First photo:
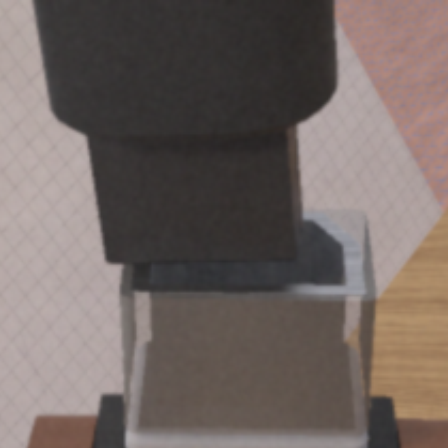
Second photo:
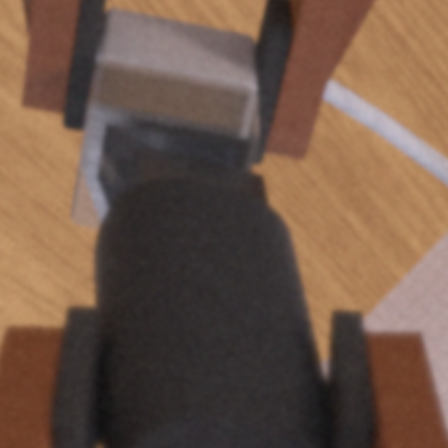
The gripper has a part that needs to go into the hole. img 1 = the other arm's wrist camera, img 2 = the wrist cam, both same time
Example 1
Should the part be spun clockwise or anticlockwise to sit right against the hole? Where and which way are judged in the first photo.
anticlockwise

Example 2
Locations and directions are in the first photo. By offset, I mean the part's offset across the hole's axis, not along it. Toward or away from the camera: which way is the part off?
Away from the camera

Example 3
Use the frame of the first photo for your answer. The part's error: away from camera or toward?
Away from the camera.

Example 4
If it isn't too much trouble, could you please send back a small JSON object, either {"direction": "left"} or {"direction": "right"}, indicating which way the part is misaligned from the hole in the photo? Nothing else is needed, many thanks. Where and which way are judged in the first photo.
{"direction": "left"}

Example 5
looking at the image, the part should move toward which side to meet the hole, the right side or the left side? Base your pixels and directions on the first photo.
the right side

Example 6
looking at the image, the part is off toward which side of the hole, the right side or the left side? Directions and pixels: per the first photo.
the left side

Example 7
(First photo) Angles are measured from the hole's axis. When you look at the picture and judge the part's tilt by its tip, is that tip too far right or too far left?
The tip is too far right.

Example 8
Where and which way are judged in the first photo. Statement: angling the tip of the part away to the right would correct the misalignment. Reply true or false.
false

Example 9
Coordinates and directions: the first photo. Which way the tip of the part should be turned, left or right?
It should be turned to the left.
